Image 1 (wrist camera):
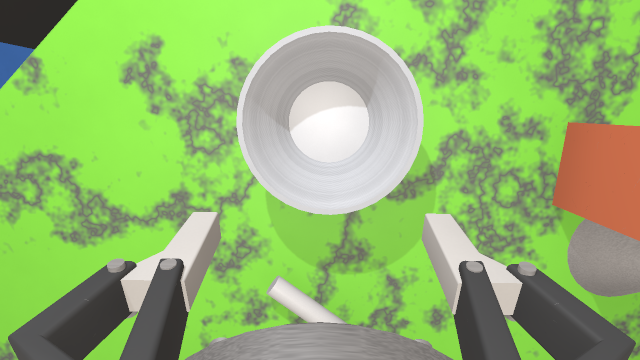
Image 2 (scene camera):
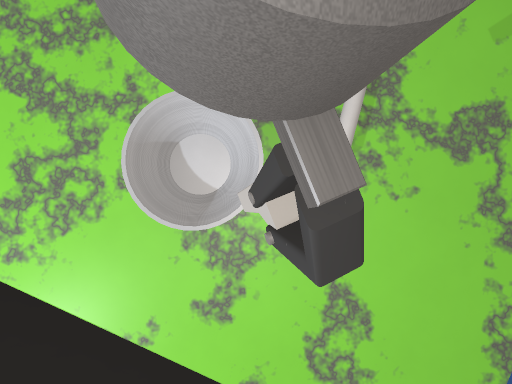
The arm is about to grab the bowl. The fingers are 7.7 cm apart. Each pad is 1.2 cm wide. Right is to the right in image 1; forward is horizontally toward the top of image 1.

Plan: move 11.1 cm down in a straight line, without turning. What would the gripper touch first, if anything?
The bowl
